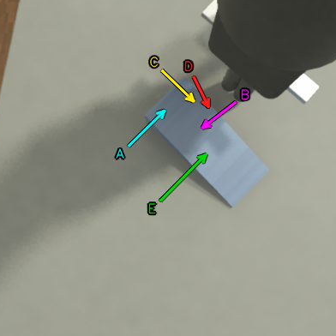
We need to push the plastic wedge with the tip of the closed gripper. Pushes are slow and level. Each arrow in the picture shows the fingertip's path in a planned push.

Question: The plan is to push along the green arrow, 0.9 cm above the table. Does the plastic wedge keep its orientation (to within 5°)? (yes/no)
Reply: no
